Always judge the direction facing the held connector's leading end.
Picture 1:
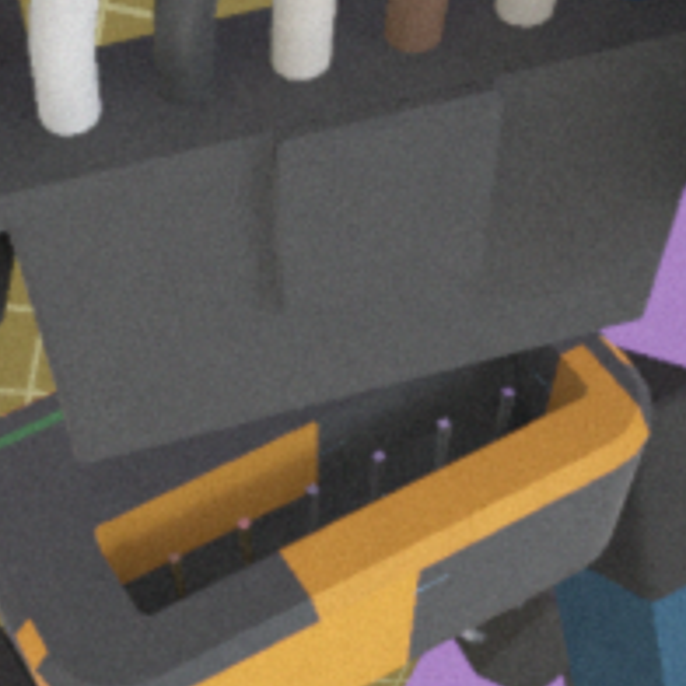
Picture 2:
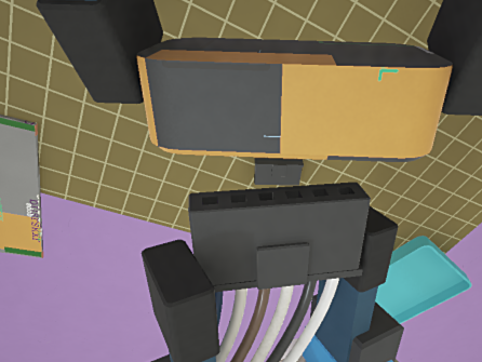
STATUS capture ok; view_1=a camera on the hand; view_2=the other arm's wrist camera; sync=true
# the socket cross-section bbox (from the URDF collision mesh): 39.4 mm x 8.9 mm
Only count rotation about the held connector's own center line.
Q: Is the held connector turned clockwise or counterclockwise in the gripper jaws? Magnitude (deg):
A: 19.0 degrees clockwise

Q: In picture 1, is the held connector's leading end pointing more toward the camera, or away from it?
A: Away

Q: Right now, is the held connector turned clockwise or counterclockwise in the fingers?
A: Clockwise
